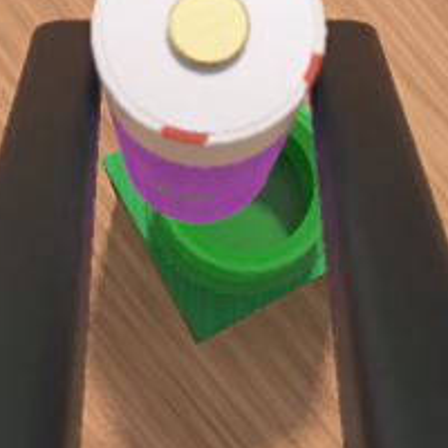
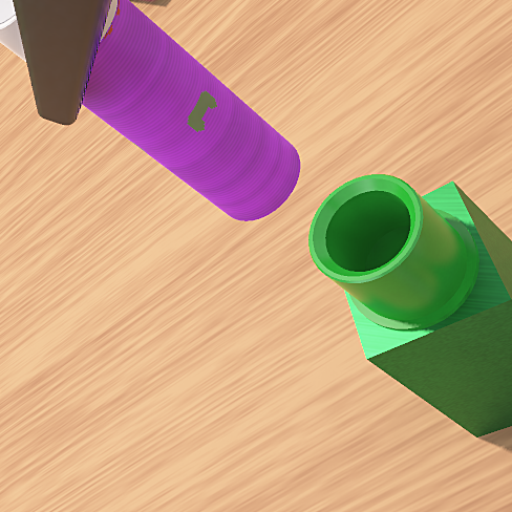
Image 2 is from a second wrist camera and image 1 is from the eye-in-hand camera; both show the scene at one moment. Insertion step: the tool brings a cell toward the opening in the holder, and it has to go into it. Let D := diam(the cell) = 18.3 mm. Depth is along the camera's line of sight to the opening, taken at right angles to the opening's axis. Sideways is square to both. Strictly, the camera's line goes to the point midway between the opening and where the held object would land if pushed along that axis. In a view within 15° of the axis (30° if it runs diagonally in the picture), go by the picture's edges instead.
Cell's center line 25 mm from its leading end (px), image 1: (201, 114)
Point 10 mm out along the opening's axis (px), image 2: (337, 205)
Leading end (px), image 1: (197, 148)
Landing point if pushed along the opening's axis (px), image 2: (355, 258)
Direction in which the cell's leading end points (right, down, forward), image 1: [0.00, 0.17, 0.99]
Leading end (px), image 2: (259, 179)
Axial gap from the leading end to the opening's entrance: 35.8 mm
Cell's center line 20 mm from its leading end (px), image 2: (196, 127)
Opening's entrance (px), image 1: (247, 182)
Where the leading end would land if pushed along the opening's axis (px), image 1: (194, 183)
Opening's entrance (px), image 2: (361, 226)
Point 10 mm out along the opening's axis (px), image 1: (250, 174)
